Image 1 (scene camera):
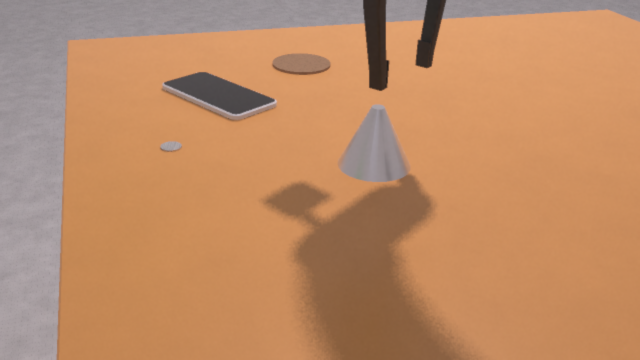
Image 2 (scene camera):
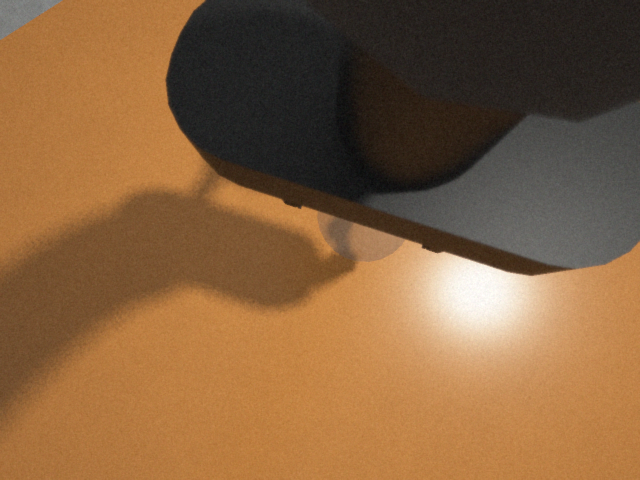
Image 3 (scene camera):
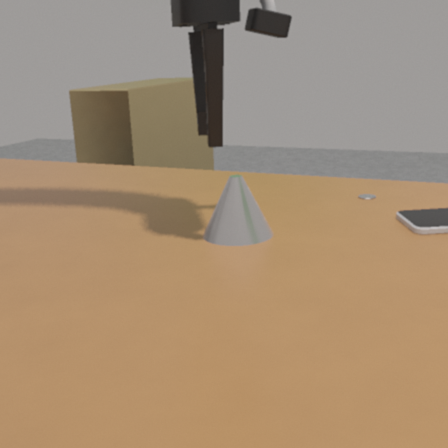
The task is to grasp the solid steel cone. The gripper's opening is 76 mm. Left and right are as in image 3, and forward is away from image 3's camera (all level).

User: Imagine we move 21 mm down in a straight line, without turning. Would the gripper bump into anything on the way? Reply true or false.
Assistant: false
